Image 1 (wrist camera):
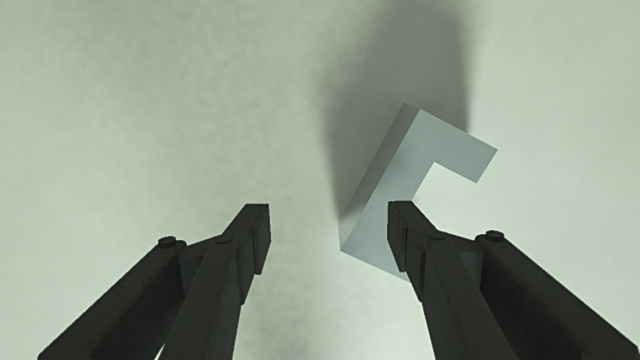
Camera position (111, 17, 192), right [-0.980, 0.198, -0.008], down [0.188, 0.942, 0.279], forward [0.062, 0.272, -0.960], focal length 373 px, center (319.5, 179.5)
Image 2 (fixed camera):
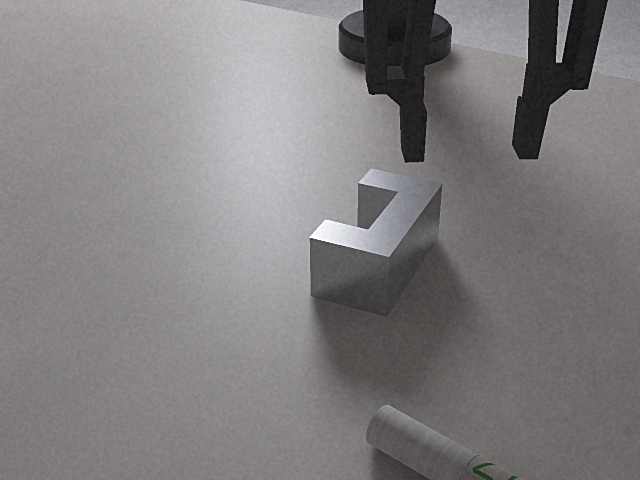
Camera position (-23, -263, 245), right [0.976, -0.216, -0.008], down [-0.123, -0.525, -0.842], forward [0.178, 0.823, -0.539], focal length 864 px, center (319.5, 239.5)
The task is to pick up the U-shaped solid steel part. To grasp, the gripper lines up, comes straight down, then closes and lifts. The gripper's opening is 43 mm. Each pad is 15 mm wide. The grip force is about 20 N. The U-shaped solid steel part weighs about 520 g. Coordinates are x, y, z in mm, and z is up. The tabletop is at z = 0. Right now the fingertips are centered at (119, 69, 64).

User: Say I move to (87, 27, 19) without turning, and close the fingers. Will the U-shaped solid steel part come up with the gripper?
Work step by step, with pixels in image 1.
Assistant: Open fingertips: (330, 84) and (426, 81)
Their height above the table: 19 mm
Way in: clear.
Between the pads: nothing. They close 3 mm to the side of it.
Answer: No.
